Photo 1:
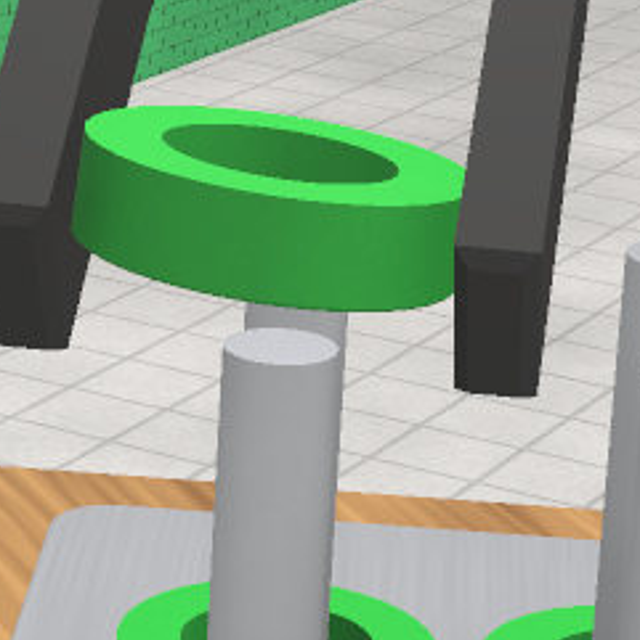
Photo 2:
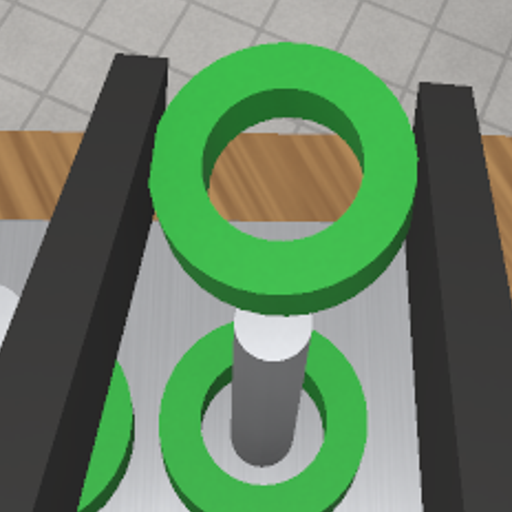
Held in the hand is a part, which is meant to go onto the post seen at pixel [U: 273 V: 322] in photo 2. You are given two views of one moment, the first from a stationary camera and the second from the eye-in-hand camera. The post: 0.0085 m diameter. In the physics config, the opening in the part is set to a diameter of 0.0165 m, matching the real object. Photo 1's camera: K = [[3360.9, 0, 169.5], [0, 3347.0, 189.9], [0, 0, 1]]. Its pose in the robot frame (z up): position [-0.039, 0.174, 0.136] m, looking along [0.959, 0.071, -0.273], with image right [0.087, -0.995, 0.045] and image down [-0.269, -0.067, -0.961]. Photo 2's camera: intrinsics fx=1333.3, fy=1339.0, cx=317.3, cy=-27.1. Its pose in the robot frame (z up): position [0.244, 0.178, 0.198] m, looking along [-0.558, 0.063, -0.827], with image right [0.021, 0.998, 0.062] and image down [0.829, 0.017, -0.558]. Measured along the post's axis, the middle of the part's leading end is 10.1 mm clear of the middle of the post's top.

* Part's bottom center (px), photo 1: (264, 256)
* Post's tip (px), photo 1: (280, 346)
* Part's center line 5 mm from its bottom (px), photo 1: (275, 187)
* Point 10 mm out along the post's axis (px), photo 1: (288, 215)
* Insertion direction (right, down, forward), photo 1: [-0.05, 0.96, 0.27]
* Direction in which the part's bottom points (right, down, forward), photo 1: [-0.14, 0.96, 0.22]
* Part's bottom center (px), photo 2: (286, 189)
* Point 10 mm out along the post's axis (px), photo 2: (276, 288)
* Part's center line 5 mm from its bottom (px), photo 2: (284, 171)
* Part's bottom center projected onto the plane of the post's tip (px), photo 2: (282, 227)
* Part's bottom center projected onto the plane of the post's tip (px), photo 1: (256, 393)
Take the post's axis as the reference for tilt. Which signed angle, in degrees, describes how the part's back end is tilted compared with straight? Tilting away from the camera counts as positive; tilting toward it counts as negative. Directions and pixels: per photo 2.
-3.9°
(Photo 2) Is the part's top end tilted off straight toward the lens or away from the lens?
Toward the lens, 3.9 degrees.
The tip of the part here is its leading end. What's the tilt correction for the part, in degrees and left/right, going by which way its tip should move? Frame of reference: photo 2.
4.9° left
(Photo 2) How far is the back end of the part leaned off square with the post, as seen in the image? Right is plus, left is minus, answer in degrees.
-4.9°
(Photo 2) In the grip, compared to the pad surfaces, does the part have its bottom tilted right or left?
Right
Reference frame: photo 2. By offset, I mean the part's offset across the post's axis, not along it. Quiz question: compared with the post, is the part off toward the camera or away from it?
Away from it
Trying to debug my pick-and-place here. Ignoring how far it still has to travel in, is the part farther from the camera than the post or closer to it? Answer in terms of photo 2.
Farther
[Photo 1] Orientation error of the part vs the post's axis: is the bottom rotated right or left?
Left
